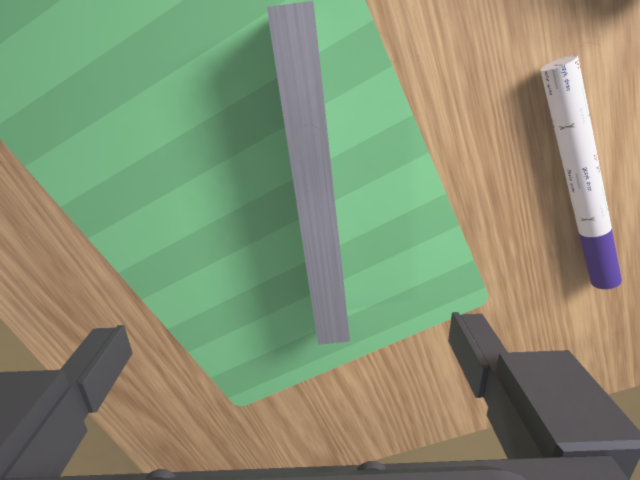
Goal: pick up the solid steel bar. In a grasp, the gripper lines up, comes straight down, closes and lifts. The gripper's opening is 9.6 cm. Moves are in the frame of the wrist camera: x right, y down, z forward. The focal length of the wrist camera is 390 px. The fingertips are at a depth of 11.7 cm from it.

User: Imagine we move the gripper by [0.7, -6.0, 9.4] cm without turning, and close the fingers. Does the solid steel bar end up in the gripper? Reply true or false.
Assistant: true

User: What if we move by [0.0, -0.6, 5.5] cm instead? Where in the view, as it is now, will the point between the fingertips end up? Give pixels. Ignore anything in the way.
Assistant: [299, 289]

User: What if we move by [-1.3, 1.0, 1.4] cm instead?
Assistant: [254, 352]
